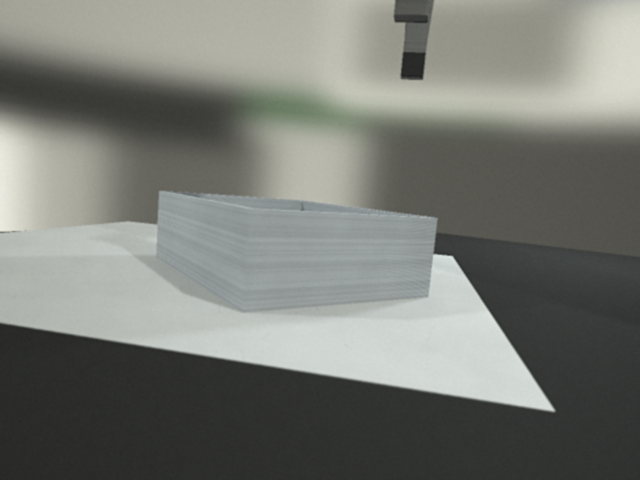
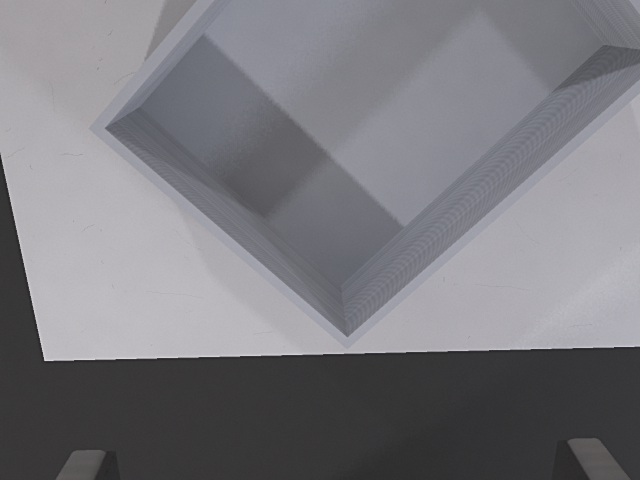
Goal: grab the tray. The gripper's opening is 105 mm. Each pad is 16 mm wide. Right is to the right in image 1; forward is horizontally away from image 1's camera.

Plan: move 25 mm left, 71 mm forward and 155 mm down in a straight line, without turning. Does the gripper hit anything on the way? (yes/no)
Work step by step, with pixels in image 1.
Path of the gripper's tip: (411, 54) to (341, 279)
Height above the table: 148 mm to -6 mm
After 163 mm, a finger hits the tray at (344, 283).
Answer: yes
